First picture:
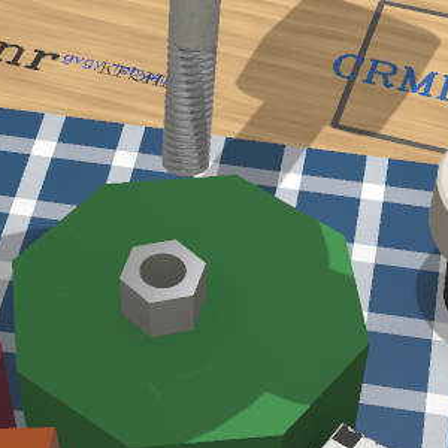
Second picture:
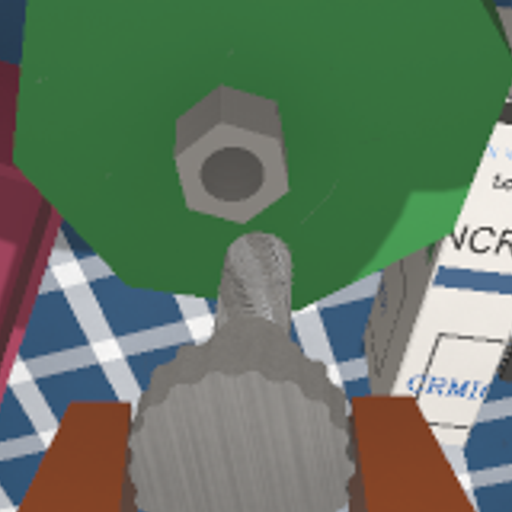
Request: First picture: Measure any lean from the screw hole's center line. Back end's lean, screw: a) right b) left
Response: a
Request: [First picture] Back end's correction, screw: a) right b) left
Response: b
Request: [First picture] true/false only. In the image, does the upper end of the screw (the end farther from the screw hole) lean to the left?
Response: false
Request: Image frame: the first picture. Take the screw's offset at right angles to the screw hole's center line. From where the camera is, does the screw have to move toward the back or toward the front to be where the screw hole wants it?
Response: front
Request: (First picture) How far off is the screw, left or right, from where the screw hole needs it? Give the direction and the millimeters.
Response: 5 mm right
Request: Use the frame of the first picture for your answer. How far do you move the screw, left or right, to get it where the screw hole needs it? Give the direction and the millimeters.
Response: 5 mm left
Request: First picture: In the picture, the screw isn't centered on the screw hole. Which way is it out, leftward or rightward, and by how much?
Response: Rightward, 5 mm
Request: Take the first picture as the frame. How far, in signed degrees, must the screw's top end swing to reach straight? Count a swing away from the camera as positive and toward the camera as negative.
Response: -14°
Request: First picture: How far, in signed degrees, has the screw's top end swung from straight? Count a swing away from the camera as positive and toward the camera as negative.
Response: +14°
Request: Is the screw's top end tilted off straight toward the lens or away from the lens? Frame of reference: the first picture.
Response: Away from the lens, 14 degrees.
